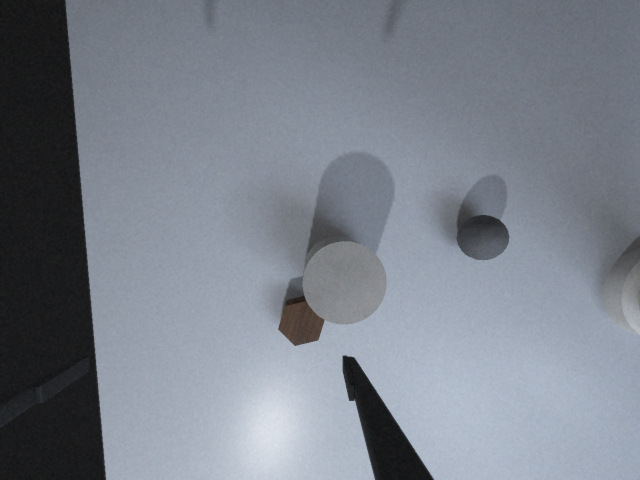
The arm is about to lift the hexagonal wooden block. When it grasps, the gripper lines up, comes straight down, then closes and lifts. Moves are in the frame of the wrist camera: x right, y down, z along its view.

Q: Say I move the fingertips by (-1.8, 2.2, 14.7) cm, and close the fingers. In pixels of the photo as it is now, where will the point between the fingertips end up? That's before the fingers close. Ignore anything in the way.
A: (255, 317)

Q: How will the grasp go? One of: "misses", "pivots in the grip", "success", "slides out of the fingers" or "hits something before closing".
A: hits something before closing
